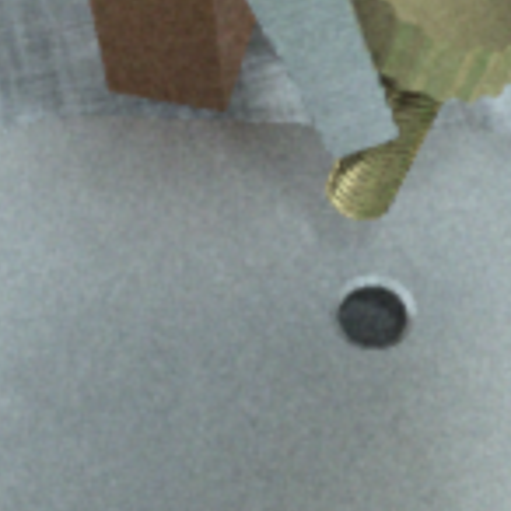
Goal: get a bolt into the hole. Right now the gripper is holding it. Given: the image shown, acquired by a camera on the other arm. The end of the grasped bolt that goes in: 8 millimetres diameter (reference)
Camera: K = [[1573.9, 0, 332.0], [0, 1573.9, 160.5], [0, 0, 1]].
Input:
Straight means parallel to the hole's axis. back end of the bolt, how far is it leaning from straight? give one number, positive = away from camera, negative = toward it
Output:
+6°
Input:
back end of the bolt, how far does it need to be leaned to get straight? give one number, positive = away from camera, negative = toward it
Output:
-6°
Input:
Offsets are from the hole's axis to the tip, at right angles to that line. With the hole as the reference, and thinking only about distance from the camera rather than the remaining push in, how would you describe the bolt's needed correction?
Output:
Further from the camera
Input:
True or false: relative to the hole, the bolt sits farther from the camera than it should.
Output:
False
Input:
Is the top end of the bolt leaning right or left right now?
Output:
Right
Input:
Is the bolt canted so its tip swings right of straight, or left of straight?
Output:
Left
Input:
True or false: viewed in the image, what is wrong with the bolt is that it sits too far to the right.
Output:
False
